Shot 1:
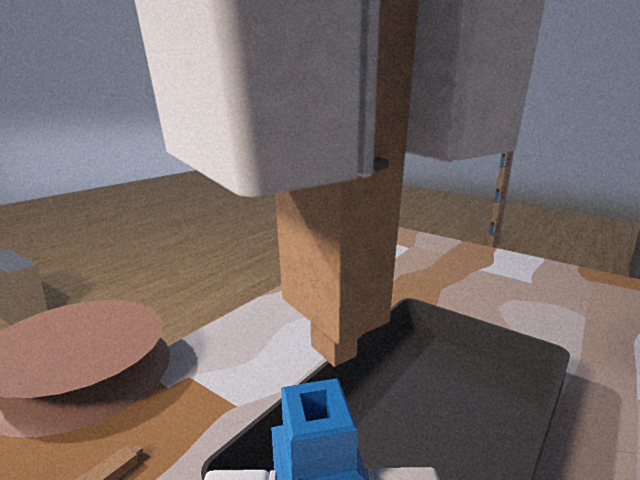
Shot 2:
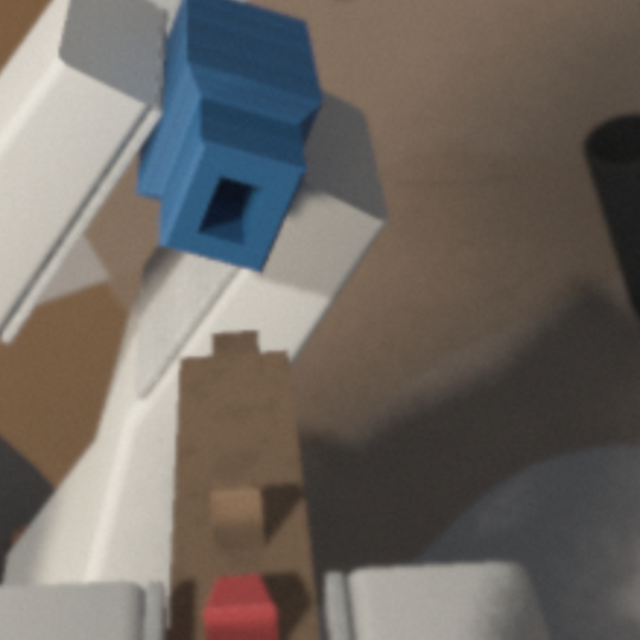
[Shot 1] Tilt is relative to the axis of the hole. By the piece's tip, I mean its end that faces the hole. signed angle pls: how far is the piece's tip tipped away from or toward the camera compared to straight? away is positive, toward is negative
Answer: +2°
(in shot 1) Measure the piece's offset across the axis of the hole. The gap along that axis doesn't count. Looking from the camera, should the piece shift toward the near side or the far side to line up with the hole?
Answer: Far side
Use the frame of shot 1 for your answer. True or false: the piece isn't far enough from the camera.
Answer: True
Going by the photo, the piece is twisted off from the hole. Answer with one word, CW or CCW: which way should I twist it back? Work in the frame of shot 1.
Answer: CW
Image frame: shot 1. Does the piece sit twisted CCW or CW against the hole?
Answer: It sits twisted 23° CCW.
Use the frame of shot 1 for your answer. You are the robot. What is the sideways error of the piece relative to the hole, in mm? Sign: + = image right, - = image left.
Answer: +2.0 mm
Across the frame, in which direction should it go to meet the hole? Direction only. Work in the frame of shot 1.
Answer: left
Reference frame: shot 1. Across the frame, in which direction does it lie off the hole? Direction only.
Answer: right
